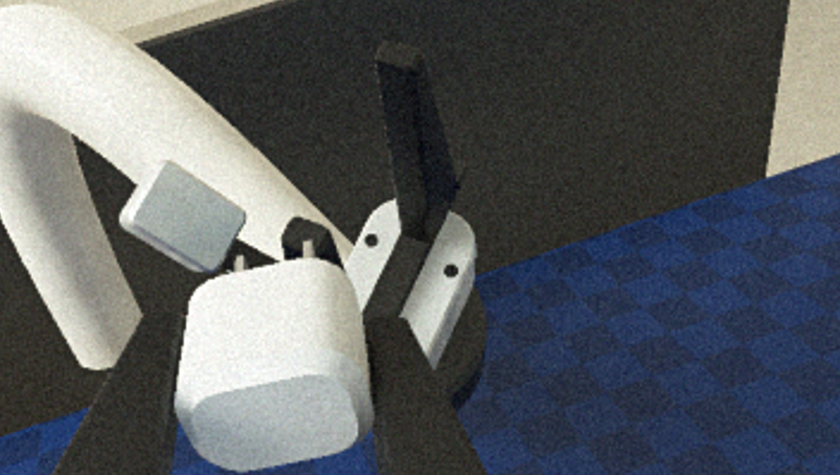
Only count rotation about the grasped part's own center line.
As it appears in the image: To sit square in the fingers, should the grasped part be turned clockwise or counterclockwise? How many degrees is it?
clockwise, 17°
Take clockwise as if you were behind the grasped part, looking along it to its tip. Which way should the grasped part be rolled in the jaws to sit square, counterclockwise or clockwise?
clockwise
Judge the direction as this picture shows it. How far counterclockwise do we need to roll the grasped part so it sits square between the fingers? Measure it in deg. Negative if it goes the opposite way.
-17
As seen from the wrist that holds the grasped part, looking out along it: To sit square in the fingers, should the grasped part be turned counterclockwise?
no
